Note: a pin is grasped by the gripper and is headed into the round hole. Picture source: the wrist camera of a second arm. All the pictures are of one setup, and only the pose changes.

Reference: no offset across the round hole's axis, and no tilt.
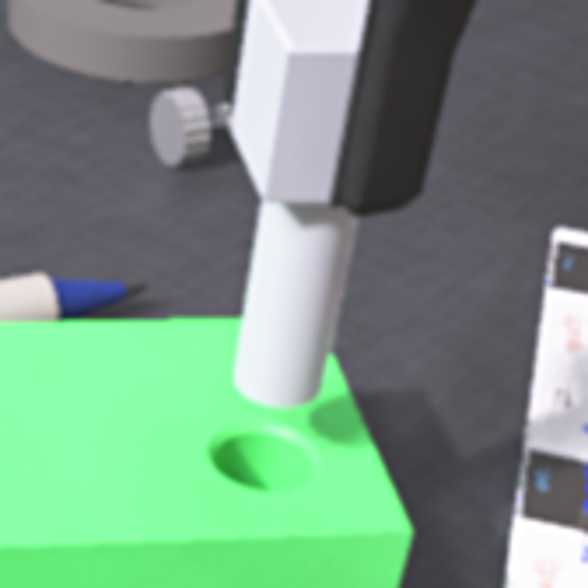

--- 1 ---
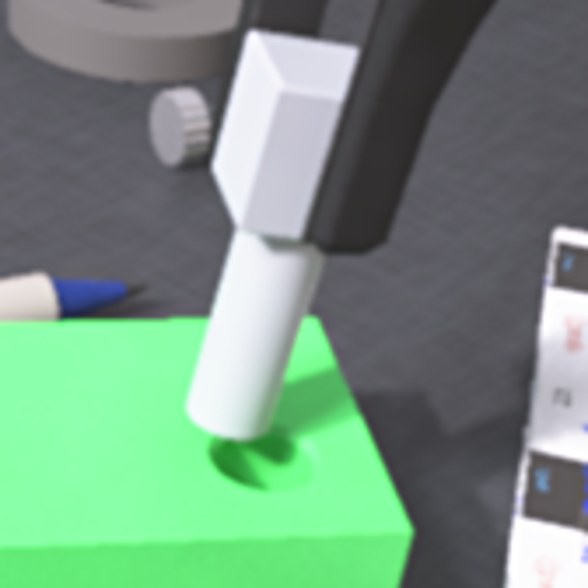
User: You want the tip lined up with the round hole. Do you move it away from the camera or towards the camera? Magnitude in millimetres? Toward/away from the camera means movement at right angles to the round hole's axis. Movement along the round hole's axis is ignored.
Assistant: towards, 3.2 mm
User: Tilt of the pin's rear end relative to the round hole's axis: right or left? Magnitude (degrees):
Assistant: right, 7 degrees
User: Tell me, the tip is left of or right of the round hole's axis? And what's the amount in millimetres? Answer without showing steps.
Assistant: left, 5.6 mm

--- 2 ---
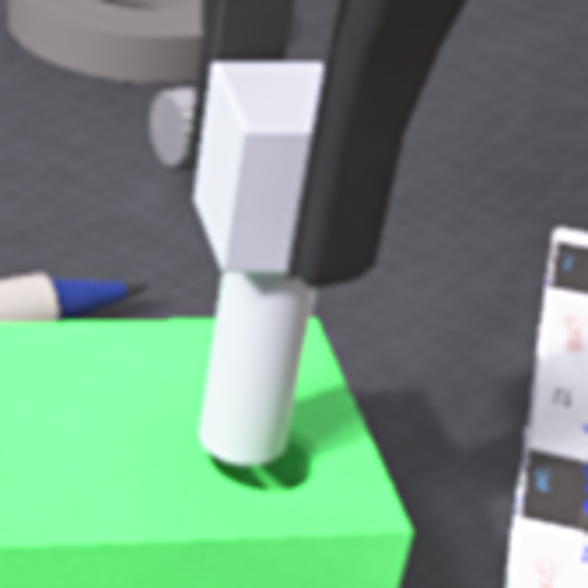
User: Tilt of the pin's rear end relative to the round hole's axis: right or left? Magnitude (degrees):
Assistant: 0 degrees
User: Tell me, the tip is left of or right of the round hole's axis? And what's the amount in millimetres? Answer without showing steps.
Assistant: left, 3.3 mm

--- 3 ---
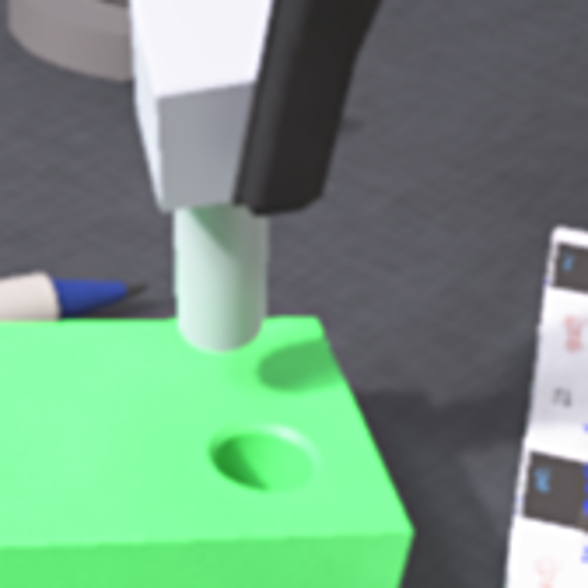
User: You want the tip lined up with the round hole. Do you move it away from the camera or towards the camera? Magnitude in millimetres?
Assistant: towards, 10.4 mm
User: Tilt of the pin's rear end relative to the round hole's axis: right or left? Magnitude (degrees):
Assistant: left, 5 degrees
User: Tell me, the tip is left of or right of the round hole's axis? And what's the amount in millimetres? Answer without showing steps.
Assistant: left, 8.6 mm

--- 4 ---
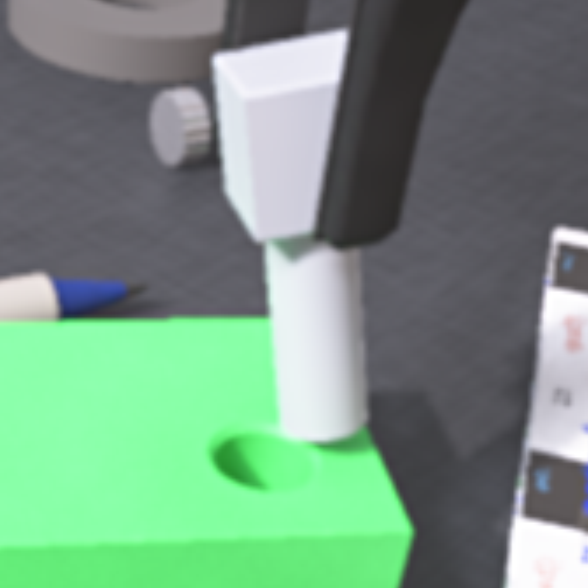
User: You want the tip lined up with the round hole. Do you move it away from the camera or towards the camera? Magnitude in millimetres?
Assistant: towards, 5.2 mm
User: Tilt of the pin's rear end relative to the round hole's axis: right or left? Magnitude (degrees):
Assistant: left, 14 degrees
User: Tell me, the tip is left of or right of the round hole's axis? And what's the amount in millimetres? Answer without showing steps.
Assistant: right, 6.7 mm

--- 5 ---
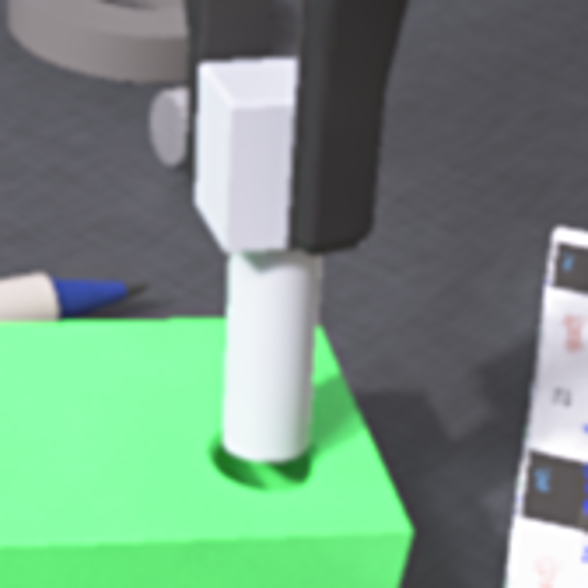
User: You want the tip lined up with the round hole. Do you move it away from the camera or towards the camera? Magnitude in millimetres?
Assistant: towards, 2.0 mm
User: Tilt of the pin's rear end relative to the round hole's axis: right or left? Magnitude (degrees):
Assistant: left, 6 degrees

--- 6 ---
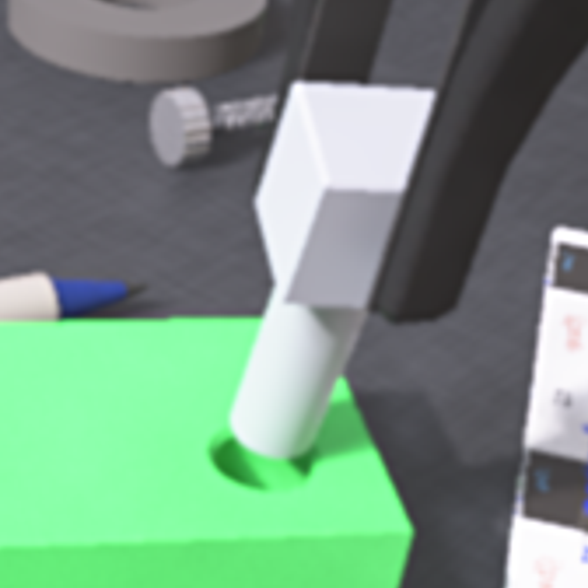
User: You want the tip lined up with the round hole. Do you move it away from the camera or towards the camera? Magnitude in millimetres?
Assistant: towards, 1.9 mm
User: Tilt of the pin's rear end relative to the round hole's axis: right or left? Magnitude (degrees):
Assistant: right, 7 degrees
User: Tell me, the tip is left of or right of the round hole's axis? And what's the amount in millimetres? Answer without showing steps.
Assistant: right, 0.4 mm

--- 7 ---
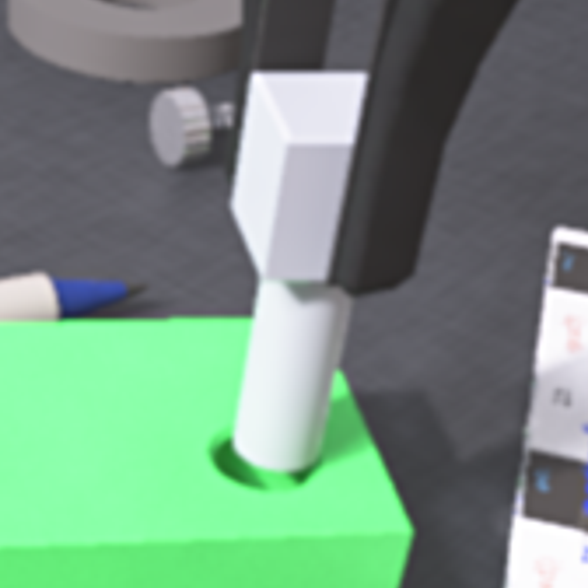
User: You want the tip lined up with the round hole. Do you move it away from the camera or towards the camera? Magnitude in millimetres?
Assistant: towards, 1.0 mm
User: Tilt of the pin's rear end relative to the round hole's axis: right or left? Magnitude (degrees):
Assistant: 0 degrees
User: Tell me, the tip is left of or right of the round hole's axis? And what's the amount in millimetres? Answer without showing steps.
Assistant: right, 1.3 mm
